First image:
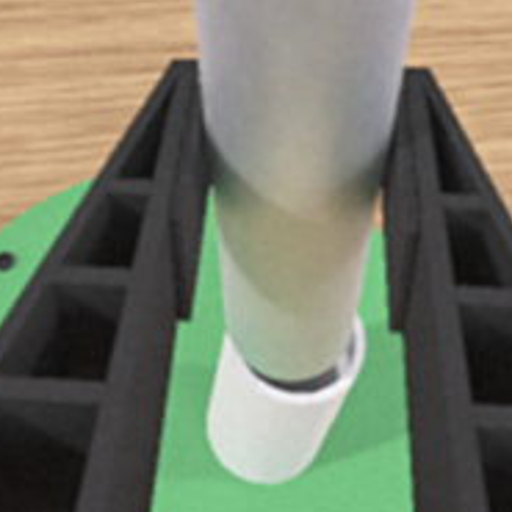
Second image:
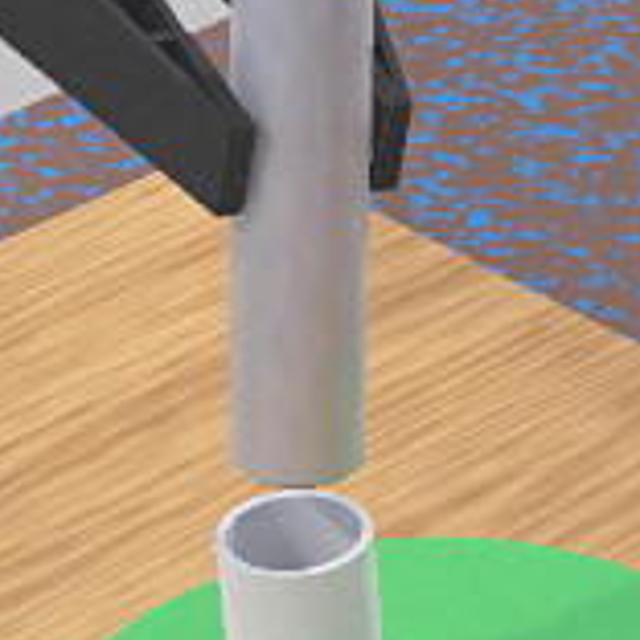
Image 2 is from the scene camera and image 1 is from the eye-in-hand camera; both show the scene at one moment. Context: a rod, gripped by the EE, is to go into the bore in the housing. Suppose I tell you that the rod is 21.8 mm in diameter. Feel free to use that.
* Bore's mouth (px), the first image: (296, 335)
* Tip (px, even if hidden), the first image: (289, 320)
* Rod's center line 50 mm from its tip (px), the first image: (295, 169)
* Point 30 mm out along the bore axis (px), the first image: (325, 254)
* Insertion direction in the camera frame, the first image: [-0.11, 0.62, 0.78]
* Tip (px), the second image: (297, 463)
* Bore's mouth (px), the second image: (294, 532)
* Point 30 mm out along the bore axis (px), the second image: (278, 374)
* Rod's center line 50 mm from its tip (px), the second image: (300, 175)
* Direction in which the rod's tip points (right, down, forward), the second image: [-0.04, 0.92, 0.40]
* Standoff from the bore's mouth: 11 mm
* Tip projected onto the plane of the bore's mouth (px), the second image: (302, 520)
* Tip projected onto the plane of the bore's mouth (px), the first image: (280, 347)
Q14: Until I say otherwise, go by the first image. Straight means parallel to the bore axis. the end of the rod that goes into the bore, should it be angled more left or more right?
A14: left
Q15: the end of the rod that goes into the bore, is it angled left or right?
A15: right
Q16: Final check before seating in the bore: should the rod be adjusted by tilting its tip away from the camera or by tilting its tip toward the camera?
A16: It should be adjusted by tilting its tip 6° toward the camera.
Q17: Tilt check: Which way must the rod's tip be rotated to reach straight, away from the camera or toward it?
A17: The tip must be rotated 6° toward the camera.
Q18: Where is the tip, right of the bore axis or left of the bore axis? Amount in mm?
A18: Left, 2 mm
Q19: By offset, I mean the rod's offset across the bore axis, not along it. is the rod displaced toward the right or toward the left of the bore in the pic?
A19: toward the left
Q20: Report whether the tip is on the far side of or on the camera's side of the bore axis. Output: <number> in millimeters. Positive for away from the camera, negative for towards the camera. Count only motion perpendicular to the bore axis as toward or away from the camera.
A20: -3
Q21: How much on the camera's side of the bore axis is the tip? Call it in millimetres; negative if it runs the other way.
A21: +3
